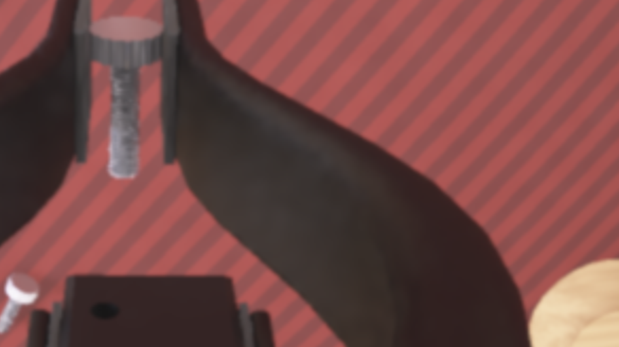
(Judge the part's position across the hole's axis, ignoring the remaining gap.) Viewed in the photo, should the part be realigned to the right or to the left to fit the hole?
Left

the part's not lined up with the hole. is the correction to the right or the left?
to the left

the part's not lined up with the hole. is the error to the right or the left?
to the right
